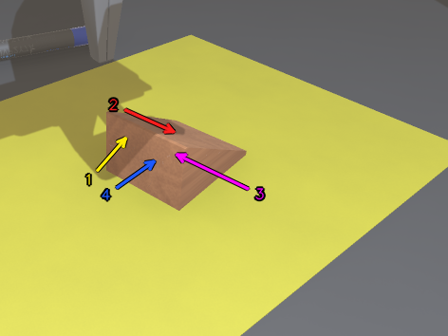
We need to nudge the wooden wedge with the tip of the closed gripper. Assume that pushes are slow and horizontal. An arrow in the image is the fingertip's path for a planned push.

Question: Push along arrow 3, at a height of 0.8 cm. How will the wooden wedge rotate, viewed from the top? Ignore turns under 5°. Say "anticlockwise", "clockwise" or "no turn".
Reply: anticlockwise
